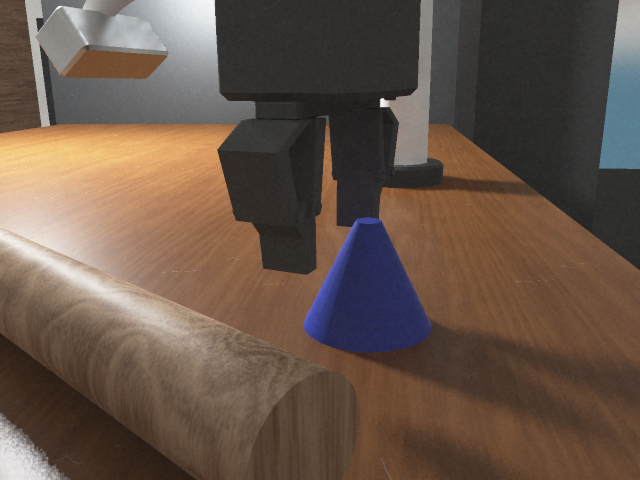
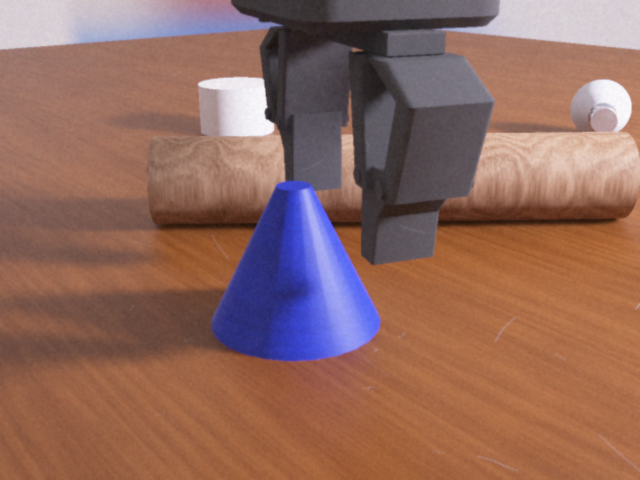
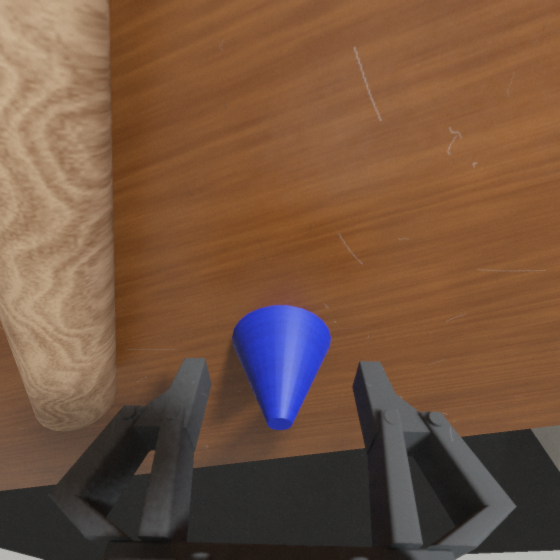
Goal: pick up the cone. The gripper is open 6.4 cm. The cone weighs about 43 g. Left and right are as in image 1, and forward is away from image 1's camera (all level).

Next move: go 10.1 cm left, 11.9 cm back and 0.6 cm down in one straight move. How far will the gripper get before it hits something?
About 4.2 cm
